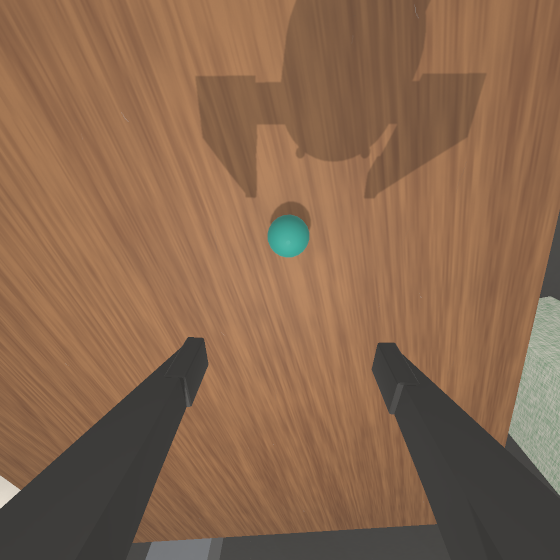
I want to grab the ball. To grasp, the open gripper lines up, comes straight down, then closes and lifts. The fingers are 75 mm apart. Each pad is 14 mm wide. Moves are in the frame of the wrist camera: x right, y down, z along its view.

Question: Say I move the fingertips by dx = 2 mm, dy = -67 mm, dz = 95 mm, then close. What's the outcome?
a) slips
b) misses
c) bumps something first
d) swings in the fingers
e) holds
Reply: a

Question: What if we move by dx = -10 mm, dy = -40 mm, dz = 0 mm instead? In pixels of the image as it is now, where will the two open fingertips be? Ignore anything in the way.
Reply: (185, 264) and (352, 266)

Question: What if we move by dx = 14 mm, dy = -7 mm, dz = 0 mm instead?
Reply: (238, 336) and (405, 341)

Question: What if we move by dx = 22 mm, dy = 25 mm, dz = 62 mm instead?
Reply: (264, 360) and (370, 363)

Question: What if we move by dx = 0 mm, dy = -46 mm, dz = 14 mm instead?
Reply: (215, 253) and (363, 255)
